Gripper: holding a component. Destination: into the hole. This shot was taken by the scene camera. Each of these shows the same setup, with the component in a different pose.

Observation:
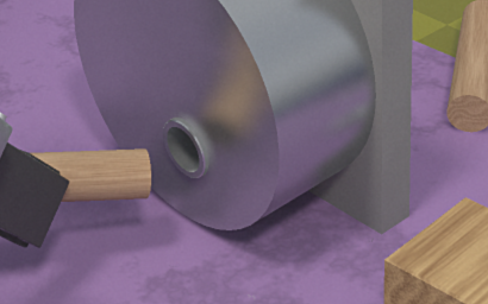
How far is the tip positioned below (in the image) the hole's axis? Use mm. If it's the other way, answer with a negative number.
1.0
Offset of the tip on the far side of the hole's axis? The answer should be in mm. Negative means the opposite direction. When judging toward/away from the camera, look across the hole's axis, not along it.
4.0
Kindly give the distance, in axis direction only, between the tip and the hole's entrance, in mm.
13.1 mm

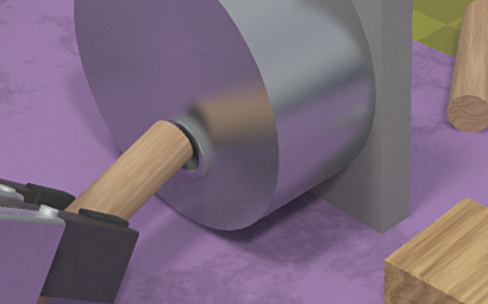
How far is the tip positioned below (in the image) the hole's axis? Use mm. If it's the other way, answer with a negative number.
-3.9
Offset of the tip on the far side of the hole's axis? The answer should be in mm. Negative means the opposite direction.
-2.8
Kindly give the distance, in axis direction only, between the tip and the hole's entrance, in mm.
3.1 mm

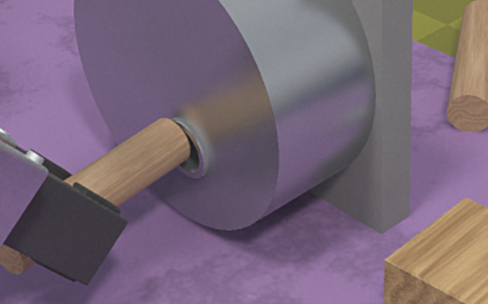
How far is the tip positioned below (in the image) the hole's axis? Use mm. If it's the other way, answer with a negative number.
-4.2
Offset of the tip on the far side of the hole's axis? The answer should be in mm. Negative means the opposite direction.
1.3
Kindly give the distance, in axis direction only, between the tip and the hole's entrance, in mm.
1.0 mm

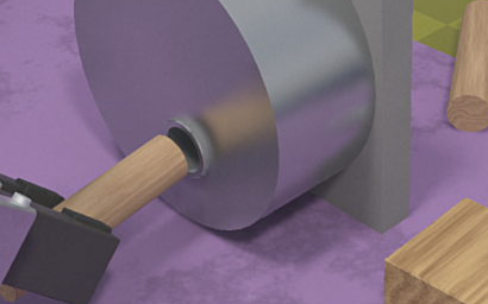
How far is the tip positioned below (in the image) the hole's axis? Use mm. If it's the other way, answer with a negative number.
0.0
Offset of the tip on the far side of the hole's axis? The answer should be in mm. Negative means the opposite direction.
0.0
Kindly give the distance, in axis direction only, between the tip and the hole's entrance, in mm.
4.9 mm

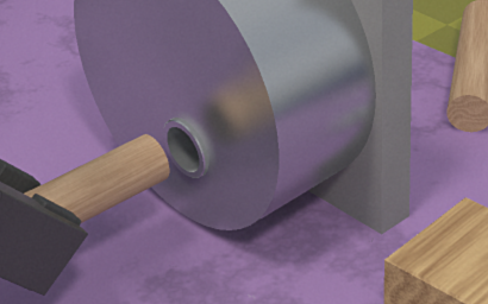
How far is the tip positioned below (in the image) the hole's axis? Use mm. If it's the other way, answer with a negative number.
-2.1
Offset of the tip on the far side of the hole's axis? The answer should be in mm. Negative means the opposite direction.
-1.9
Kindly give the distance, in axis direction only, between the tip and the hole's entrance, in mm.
11.1 mm

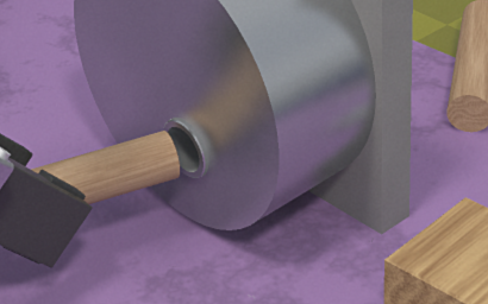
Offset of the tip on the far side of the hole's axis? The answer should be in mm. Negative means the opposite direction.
2.4
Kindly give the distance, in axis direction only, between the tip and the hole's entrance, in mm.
3.3 mm

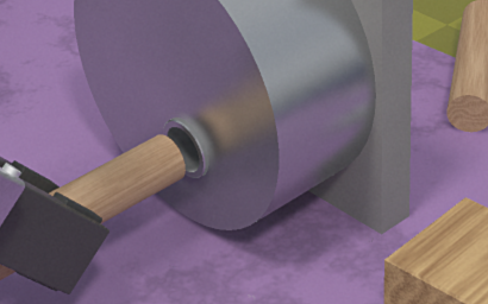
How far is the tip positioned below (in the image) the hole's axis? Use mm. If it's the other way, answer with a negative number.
0.0
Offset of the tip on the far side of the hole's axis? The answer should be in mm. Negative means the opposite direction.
0.0
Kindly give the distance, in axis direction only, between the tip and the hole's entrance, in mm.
5.4 mm

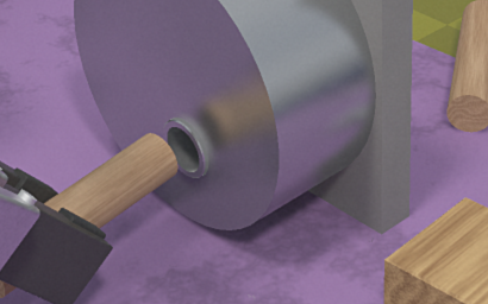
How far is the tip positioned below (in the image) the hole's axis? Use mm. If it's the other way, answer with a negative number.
-1.9
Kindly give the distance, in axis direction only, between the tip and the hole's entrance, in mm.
8.1 mm
